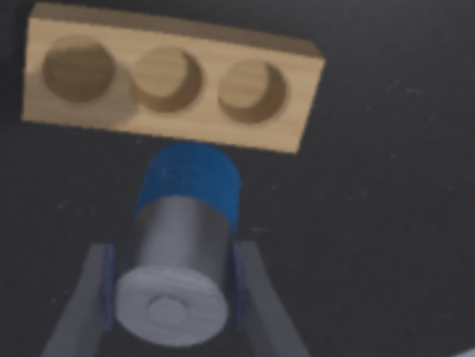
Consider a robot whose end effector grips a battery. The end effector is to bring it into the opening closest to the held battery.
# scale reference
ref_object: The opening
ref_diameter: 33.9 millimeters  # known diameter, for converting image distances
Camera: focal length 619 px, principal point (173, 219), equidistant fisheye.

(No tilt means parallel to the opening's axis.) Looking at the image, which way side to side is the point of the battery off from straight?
Right
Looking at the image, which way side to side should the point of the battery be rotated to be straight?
Left
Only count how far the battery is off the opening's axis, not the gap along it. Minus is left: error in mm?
6 mm
